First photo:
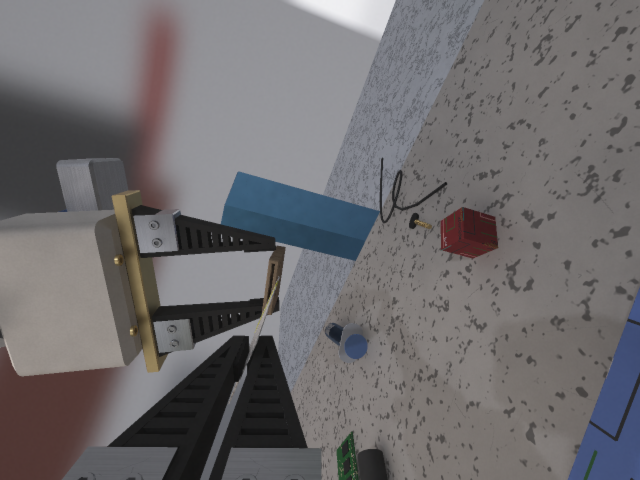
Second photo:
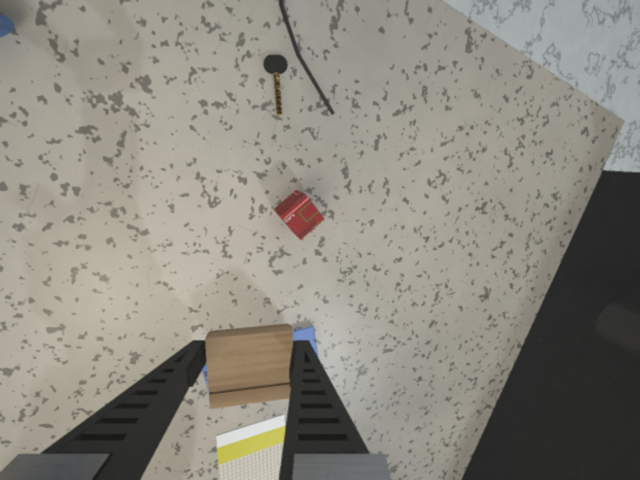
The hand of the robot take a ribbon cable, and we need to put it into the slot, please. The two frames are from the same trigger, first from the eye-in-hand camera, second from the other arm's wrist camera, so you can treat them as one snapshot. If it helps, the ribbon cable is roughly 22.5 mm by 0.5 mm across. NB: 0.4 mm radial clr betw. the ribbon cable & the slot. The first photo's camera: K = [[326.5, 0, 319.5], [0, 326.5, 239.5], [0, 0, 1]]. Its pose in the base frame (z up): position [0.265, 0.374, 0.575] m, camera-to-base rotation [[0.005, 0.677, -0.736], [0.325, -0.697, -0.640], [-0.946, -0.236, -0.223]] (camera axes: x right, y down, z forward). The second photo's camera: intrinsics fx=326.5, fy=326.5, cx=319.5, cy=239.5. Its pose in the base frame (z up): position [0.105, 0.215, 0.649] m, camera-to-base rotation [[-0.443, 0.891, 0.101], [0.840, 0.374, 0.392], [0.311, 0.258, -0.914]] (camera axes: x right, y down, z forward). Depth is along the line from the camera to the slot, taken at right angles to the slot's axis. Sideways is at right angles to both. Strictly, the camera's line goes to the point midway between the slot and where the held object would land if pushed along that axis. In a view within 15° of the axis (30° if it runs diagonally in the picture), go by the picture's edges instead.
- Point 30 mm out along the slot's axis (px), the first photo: [256, 321]
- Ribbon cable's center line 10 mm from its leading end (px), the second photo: [253, 452]
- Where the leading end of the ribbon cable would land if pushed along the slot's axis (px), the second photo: [250, 398]
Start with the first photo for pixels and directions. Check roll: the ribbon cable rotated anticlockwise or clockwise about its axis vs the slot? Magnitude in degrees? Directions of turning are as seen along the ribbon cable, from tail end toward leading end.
15 deg clockwise
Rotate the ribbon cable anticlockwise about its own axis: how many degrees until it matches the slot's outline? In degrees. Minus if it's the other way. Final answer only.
15
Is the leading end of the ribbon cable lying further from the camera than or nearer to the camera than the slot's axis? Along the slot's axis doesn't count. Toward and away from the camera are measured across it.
Further
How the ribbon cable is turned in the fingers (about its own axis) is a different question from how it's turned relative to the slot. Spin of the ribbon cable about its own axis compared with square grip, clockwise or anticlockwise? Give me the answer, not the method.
Clockwise
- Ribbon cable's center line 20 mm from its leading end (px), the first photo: [260, 323]
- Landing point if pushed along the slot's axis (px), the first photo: [272, 290]
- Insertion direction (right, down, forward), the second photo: [-0.03, -0.99, -0.10]
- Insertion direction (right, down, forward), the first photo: [0.02, -0.25, 0.97]
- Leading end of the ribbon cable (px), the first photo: [269, 299]
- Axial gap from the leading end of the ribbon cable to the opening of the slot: 9.1 mm
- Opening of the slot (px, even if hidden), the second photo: [253, 400]
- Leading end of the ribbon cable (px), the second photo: [251, 424]
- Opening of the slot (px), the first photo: [270, 288]
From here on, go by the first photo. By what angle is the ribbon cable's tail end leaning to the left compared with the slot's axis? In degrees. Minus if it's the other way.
-1
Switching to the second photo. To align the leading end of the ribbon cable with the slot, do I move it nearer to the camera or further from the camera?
Nearer
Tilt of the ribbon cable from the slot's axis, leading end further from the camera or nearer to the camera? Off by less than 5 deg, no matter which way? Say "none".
none
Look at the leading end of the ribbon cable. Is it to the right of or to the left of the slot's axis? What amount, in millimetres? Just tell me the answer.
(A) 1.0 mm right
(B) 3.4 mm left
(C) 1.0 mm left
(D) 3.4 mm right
C
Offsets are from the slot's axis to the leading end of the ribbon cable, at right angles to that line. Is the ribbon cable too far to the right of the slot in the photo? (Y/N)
N
